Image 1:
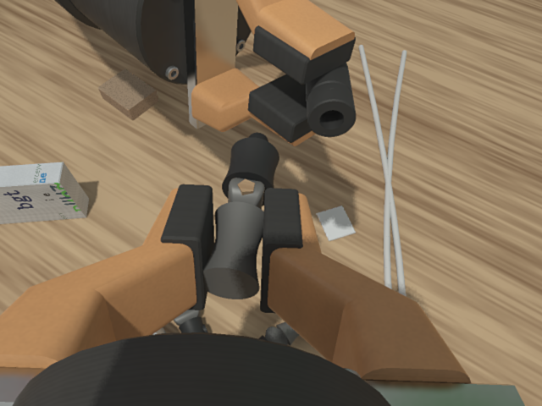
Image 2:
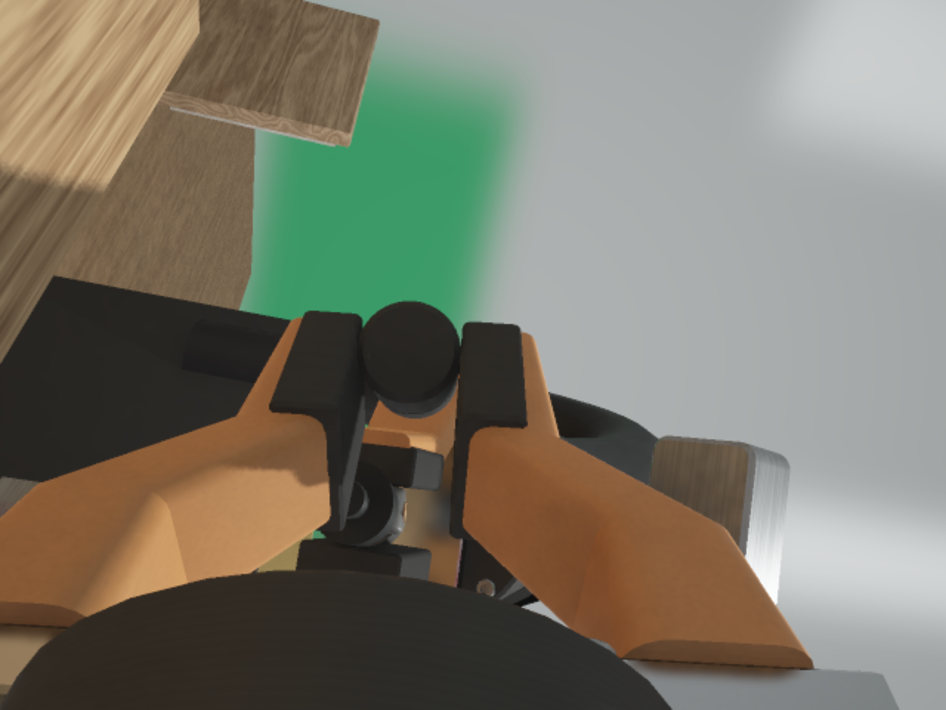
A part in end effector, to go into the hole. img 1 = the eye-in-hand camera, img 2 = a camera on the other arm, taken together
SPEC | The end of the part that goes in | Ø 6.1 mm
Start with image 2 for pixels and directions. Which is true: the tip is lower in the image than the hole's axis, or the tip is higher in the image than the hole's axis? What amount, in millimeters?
lower, 19.5 mm
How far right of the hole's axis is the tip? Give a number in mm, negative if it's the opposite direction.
-10.9
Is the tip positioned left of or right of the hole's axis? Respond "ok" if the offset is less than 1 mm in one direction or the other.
left
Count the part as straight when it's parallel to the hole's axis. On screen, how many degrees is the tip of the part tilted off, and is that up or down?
6°, up
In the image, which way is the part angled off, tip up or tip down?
Tip up
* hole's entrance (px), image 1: (331, 119)
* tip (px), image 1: (258, 140)
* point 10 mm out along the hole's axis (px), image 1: (334, 143)
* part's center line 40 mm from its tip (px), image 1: (235, 251)
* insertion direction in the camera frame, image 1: [0.02, -0.77, 0.63]
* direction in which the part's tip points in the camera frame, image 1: [0.12, -0.76, 0.64]
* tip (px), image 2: (346, 498)
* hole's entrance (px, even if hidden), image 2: (415, 376)
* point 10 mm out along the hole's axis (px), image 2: (417, 384)
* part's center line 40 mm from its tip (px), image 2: (371, 513)
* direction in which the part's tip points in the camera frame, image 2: [0.03, -0.27, -0.96]
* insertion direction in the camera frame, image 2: [0.04, -0.17, -0.98]
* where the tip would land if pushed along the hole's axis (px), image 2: (345, 498)
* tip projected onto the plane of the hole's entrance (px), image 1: (258, 138)
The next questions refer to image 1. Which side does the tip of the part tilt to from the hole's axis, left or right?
right
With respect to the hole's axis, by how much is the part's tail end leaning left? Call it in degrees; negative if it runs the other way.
5
